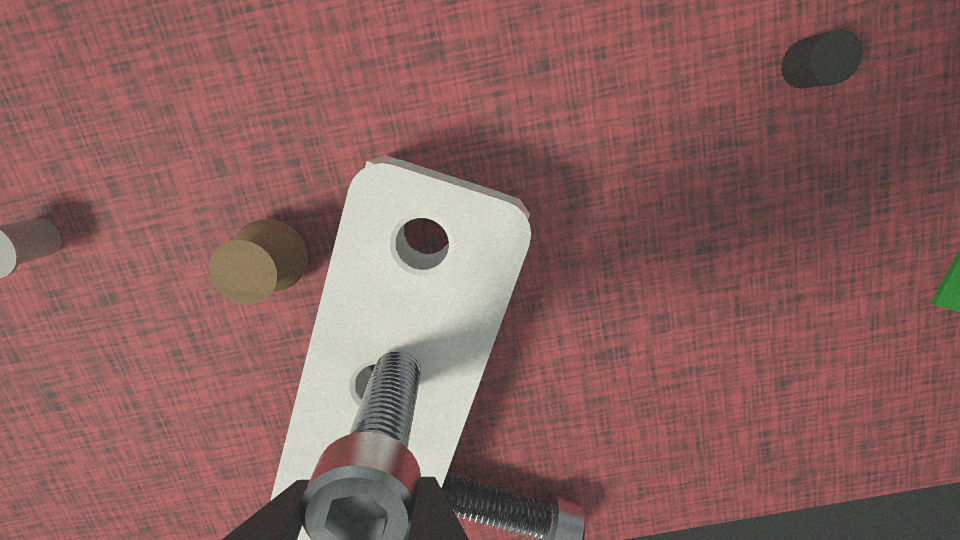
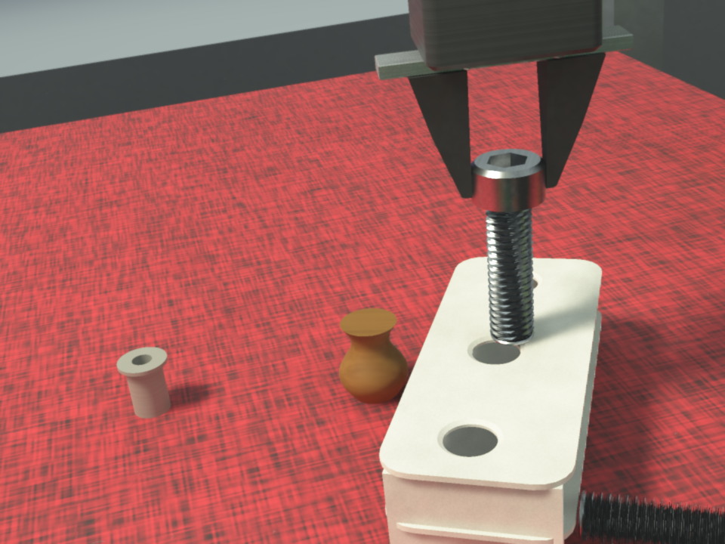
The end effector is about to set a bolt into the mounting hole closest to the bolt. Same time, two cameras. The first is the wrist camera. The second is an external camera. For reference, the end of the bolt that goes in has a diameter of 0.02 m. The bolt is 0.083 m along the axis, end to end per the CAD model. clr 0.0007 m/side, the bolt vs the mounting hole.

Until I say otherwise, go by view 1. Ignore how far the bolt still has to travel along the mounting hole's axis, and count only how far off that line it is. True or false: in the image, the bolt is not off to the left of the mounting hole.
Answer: True
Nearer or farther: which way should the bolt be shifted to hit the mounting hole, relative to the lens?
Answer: Farther
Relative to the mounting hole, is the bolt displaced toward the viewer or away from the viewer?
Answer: Toward the viewer
